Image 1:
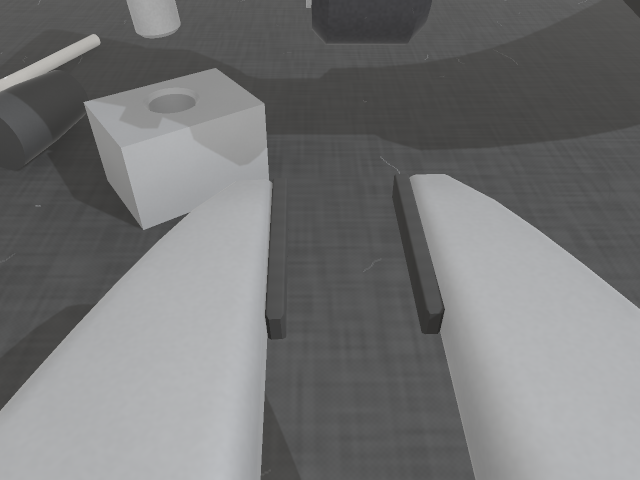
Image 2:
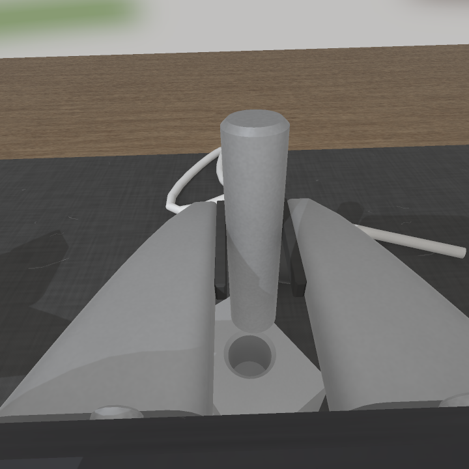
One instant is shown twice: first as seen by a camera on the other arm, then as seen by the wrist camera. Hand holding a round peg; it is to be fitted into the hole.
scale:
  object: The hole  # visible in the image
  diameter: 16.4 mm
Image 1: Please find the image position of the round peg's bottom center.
(159, 31)

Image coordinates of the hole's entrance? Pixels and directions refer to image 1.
(171, 100)

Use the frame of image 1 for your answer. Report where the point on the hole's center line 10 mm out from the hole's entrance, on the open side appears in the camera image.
(166, 72)

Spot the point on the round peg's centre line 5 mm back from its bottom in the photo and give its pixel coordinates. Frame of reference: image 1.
(155, 15)

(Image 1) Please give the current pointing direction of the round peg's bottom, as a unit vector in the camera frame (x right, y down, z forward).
[0.08, 0.75, 0.66]

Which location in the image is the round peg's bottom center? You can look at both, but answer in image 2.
(253, 317)

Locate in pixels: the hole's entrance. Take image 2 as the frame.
(249, 352)

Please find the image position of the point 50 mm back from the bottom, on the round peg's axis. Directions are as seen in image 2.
(254, 177)

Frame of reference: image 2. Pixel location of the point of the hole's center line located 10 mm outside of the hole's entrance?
(250, 338)

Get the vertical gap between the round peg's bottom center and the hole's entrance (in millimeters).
23.4 mm

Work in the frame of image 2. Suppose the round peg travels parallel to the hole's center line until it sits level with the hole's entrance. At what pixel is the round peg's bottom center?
(252, 352)

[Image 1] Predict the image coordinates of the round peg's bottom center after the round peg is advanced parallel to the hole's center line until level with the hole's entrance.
(171, 98)

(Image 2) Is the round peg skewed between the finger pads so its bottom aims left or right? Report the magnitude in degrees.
0°

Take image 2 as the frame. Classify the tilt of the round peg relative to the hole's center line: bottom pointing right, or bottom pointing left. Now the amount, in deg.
right, 1°

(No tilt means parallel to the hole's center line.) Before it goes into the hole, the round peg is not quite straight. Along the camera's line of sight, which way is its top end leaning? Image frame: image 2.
Away from the camera

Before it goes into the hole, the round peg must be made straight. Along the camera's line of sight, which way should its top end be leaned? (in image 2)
Toward the camera

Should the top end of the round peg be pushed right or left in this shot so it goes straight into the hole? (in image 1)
Right.

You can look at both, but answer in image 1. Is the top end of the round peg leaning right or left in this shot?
Left.
